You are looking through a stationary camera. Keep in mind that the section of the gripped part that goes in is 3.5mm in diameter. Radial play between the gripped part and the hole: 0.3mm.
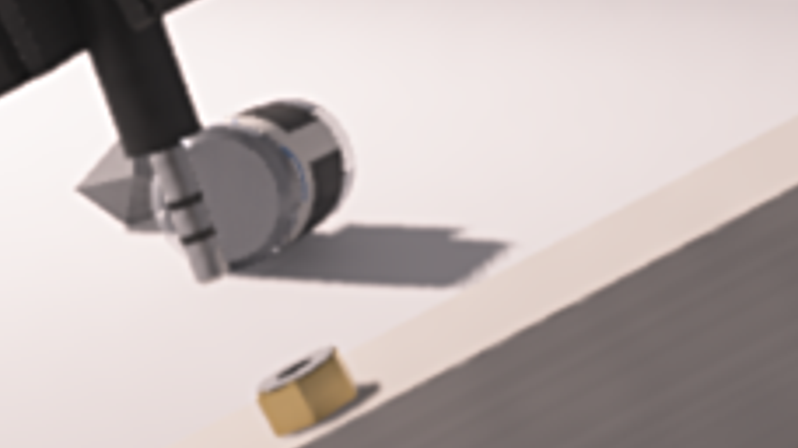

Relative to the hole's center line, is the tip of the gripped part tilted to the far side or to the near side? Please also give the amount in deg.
far side, 2 deg
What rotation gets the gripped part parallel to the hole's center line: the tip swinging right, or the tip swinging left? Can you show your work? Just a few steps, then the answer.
Tip at (214, 279)
20 mm back along its center line: (143, 84)
If it were straight, that would be at (114, 96)
The difference has a component of 30.4 px right
At about 10.61 px/mm, that's 30.4 / 10.61 = 2.9 mm
Its rear end leans asin(2.9 / 20) = 8° that way, so its tip points left
Final answer: right
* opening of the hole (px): (294, 369)
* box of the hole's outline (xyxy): [276, 358, 313, 380]
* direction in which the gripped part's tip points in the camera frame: [0.33, 0.94, 0.11]
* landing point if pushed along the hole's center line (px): (269, 381)
